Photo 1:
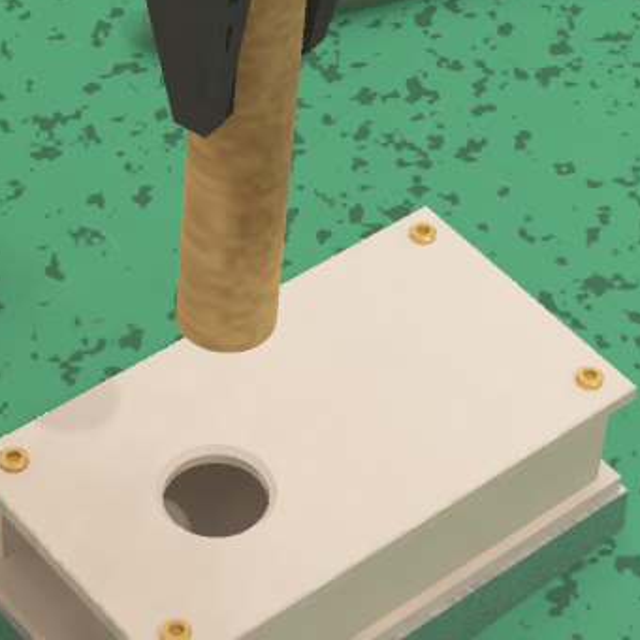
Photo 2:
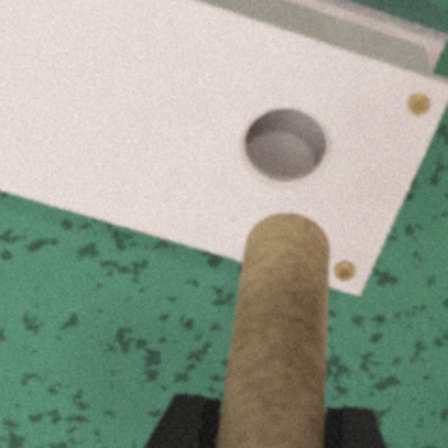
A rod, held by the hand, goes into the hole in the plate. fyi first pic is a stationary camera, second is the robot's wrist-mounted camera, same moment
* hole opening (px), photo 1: (216, 490)
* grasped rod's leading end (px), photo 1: (226, 317)
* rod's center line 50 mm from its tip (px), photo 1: (247, 43)
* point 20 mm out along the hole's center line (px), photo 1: (220, 400)
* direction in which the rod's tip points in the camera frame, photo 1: [-0.10, 0.81, 0.58]
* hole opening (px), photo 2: (285, 148)
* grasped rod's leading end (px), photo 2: (287, 249)
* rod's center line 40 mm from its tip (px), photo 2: (274, 400)
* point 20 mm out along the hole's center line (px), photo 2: (284, 198)
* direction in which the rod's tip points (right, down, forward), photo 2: [0.03, -0.51, 0.86]
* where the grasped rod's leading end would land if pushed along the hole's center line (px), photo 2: (289, 145)
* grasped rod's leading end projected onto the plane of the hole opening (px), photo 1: (217, 496)
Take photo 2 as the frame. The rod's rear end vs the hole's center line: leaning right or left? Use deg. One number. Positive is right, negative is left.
-2
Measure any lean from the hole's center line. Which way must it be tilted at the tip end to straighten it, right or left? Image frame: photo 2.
left
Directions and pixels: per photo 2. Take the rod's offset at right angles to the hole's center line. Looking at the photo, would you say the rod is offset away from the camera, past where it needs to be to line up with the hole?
No
